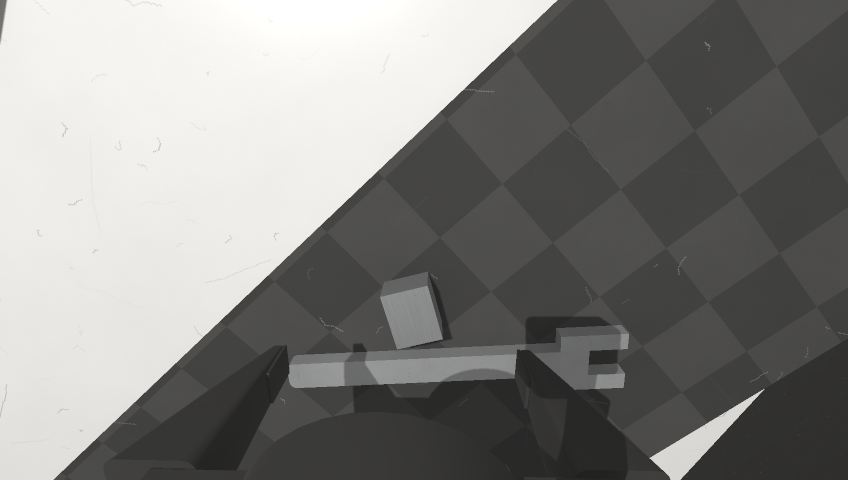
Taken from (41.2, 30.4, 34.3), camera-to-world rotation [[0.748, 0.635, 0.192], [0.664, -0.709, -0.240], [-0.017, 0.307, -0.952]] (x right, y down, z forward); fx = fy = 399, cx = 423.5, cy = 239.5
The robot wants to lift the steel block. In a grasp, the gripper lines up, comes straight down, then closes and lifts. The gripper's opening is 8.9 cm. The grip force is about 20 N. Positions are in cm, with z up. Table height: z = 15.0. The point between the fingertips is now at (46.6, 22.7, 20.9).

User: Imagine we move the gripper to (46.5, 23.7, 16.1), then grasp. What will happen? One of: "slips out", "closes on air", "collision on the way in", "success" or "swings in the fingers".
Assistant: success
